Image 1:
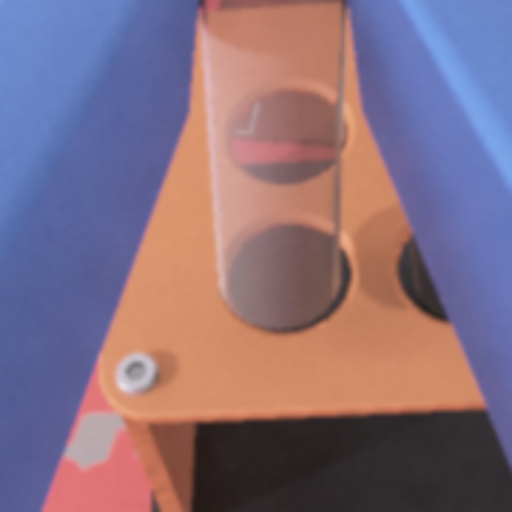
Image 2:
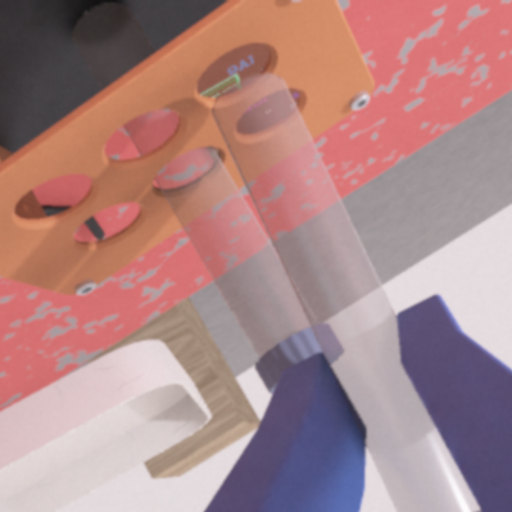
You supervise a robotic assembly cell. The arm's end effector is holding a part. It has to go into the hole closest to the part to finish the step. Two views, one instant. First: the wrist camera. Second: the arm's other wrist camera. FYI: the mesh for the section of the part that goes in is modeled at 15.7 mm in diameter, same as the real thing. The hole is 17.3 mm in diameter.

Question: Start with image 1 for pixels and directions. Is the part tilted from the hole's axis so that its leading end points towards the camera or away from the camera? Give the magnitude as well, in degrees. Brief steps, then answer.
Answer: If it were straight, the part would be seen about 31° from end-on
It's seen about 33° from end-on
Its rear end leans 33 - 31 = 2° away from the camera, so its leading end points towards the camera
Answer: towards, 2°
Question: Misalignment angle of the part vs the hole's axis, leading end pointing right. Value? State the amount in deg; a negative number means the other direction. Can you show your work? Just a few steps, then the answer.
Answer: Leading end at (279, 280)
30 mm back along its center line: (276, 137)
If it were straight, that would be at (247, 146)
The difference has a component of 30.1 px right
At about 8.6 px/mm, that's 30.1 / 8.6 = 3.5 mm
Its rear end leans asin(3.5 / 30) = 7° that way, so its leading end points left
Answer: -7
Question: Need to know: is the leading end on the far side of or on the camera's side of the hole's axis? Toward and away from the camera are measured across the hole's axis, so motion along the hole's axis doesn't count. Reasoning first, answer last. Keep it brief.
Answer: Image 1: leading end at (279, 280), hole at (288, 271)
Image 2: leading end at (246, 94), hole at (236, 76)
Let g be the gap along the axis, d the offset away from image 1's camera, and s the offset to the right in image 1
s ≈ -1.4 mm
In image 1 it looks -0.7 mm out along the axis: 0.52 g + 0.85 d + 0.01 s = -0.7
In image 2 it looks 3.8 mm out along the axis: 0.87 g + 0.47 d + 0.14 s = 3.8
Solving: g = 7.5 mm, d = -5.4 mm
Answer: camera's side
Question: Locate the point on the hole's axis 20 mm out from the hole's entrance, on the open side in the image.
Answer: (269, 189)
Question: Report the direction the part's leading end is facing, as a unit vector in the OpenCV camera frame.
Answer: [0.02, 0.72, 0.70]
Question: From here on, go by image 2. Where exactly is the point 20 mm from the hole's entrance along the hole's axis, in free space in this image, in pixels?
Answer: (285, 155)
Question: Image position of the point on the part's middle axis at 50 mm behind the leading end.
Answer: (353, 321)
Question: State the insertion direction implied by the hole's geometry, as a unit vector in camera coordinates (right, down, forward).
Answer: [-0.51, -0.85, 0.15]
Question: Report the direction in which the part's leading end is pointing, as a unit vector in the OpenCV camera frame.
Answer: [-0.42, -0.90, 0.10]
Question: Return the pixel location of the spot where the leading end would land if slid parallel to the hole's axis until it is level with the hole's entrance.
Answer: (228, 64)
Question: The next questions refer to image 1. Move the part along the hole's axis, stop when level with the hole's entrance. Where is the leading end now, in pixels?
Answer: (286, 309)
